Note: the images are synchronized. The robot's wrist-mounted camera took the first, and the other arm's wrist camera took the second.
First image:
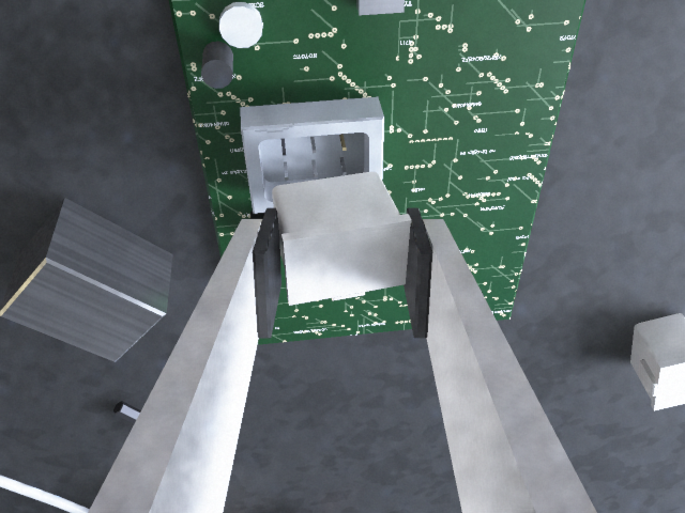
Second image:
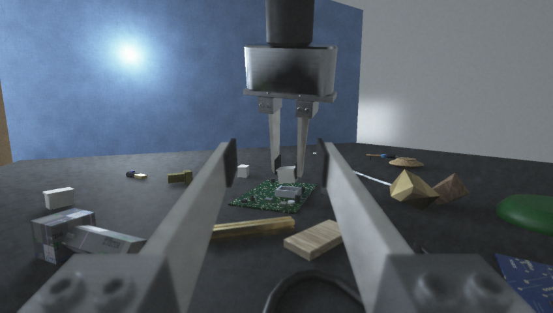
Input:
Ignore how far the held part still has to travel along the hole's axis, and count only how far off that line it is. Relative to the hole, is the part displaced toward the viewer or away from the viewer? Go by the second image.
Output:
Away from the viewer

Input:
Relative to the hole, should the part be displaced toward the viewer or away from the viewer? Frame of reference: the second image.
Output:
Toward the viewer

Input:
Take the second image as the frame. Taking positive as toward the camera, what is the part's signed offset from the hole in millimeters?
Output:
-4.7 mm

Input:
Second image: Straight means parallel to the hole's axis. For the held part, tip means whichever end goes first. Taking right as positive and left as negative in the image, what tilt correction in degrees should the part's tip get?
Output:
-8°

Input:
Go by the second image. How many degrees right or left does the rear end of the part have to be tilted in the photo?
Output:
8° right.

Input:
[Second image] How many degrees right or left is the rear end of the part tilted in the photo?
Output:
8° left.
